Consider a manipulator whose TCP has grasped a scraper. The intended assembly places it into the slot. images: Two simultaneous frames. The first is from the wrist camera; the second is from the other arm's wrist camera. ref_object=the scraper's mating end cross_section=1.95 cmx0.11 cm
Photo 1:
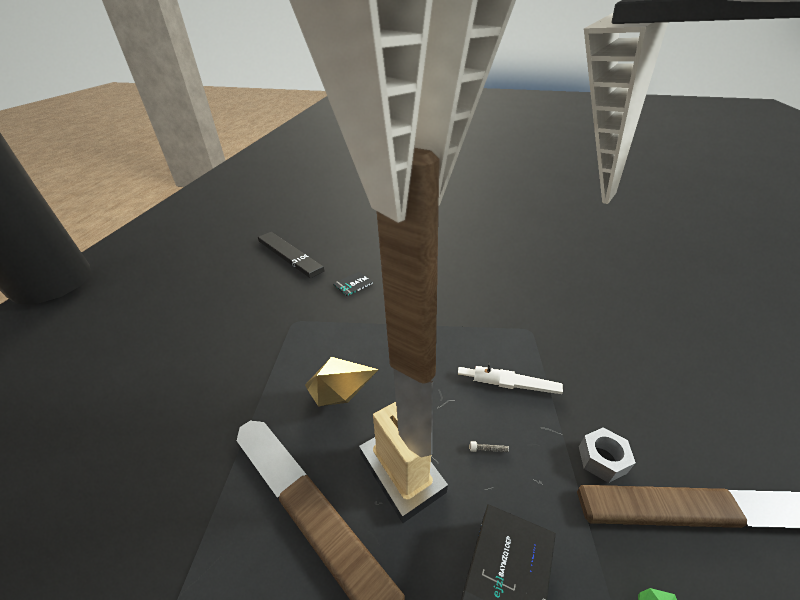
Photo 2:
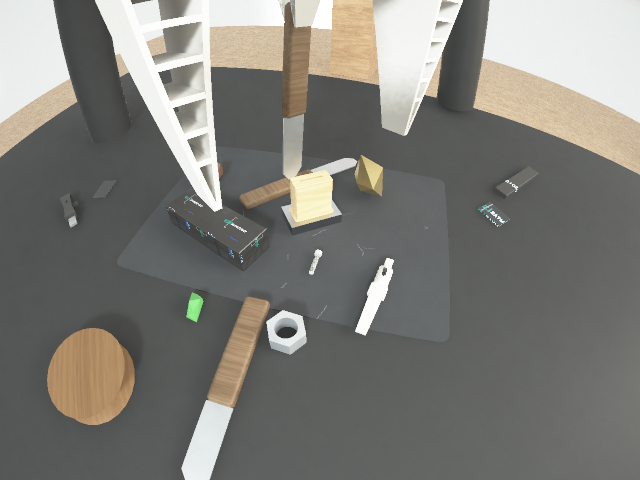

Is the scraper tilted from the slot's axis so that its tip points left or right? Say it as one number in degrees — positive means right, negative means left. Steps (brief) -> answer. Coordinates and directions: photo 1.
Tip at [415, 453]
50 mm back along its center line: [412, 385]
If it were straight, that would be at [417, 390]
The difference has a component of 4.3 px left
At about 2.4 px/mm, that's 4.3 / 2.4 = 1.8 mm
Its top leans asin(1.8 / 50) = 2° that way, so its tip points right
Final answer: 2
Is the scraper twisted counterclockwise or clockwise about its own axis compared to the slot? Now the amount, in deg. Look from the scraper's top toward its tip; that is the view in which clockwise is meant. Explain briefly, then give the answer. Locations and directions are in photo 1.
Across its tip, its midline runs from [409, 449] to [421, 457]
Matched to the slot, that would run from [411, 447] to [419, 458]
So it's rolled about 20° counterclockwise
Final answer: 20° counterclockwise
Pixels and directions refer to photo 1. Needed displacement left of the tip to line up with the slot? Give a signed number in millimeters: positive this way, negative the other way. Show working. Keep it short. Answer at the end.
Tip at [415, 453], slot at [401, 429]
Gap along the axis ≈ 3.8 mm
Pushed straight in, it lands at [415, 456]
Its miss has a component of 14.1 px right
Scale that way ≈ 1.92 px/mm
Offset = 14.1 / 1.92 = 7.3 mm
Final answer: 7.3
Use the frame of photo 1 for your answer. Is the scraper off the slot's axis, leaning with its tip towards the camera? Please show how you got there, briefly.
Tip at [415, 453]
50 mm back along its center line: [412, 385]
If it were straight, that would be at [417, 390]
The difference has a component of 4.8 px away from the camera
At about 1.93 px/mm, that's 4.8 / 1.93 = 2.5 mm
Its top leans asin(2.5 / 50) = 3° that way, so its tip points towards the camera
Final answer: yes
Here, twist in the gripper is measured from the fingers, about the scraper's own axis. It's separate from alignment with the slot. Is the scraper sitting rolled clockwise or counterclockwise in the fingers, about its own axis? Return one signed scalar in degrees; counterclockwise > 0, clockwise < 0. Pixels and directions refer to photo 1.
12
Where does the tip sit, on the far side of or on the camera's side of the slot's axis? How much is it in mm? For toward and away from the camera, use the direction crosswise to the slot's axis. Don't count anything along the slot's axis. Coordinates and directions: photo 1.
15.3 mm to the camera's side
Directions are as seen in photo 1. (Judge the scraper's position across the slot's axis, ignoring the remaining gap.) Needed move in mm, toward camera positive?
-15.3 mm
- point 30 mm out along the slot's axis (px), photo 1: [400, 395]
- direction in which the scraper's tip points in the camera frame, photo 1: [0.04, 0.79, 0.61]
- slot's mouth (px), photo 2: [311, 178]
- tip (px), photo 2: [291, 177]
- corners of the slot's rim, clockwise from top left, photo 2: [299, 180], [321, 175], [322, 176], [300, 182]
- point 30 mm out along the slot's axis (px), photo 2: [311, 149]
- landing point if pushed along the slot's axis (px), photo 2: [292, 181]
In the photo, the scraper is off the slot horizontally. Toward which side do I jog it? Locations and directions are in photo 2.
The right side
